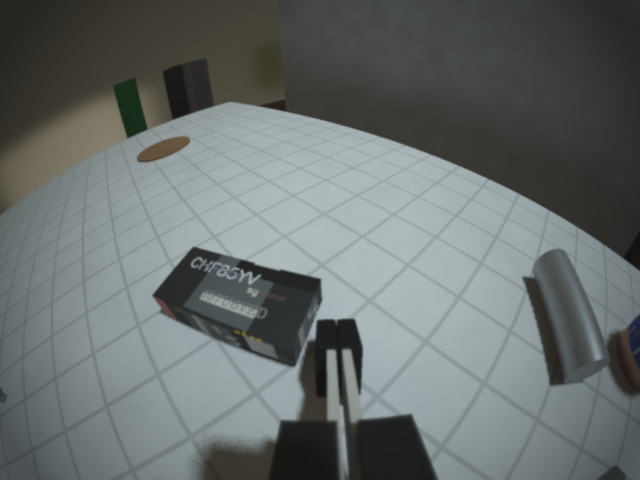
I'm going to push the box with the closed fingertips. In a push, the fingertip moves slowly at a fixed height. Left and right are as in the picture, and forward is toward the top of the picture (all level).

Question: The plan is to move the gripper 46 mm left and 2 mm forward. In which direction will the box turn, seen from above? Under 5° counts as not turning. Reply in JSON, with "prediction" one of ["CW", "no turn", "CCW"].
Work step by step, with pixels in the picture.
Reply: The push goes from [336, 342] to [247, 337].
In the picture, it goes mostly left.
The center of mass is at [234, 299].
The push's line passes below the center of mass.
Pushing left, below the center of mass, turns it clockwise.
Answer: {"prediction": "CW"}
